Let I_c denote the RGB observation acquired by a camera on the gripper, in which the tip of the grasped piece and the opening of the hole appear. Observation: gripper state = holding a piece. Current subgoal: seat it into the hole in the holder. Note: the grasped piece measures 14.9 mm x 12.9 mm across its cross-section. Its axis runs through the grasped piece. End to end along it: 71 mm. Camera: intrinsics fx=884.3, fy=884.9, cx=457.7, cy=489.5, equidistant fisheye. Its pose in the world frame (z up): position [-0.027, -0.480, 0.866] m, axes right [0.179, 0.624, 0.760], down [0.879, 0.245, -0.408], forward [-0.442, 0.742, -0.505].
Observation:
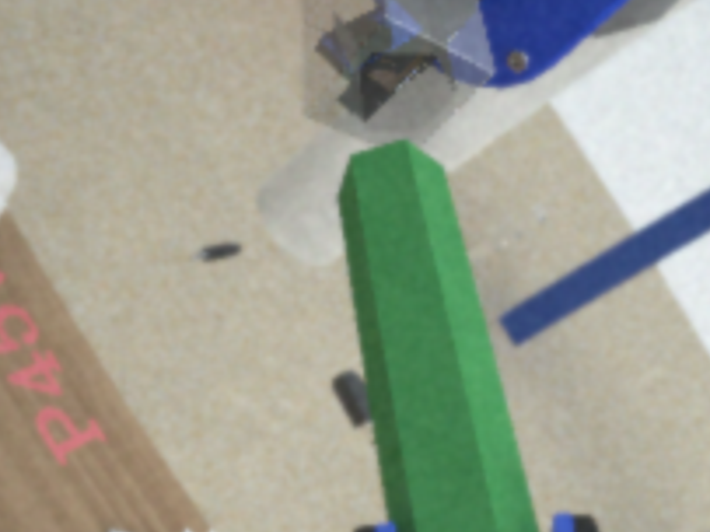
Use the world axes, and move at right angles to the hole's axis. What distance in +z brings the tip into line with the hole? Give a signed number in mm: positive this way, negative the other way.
+3.7
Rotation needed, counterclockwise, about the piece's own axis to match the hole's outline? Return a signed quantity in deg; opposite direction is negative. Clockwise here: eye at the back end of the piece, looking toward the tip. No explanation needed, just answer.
-18
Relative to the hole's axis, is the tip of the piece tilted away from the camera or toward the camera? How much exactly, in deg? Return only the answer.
Away, 5°
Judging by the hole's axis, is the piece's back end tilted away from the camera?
No
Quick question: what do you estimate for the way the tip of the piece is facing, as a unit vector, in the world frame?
[-1.00, 0.02, -0.02]
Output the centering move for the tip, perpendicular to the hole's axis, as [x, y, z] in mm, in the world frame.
[0.3, -0.7, 3.7]
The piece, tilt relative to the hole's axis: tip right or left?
Left
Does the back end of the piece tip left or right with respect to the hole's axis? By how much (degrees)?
Right, 4°
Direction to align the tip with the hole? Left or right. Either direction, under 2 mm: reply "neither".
Right
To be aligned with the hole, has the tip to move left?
No
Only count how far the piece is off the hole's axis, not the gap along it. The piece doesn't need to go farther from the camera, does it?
No, it doesn't.
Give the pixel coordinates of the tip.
(389, 179)
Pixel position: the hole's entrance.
(397, 94)
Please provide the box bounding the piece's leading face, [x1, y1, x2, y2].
[338, 139, 440, 217]
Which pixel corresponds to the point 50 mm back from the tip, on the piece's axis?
(457, 504)
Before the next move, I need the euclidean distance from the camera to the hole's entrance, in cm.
13.0 cm
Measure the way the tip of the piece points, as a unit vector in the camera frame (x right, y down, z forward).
[-0.18, -0.86, 0.47]
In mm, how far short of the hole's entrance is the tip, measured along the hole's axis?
14.4 mm
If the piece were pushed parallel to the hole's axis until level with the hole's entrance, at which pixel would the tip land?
(382, 110)
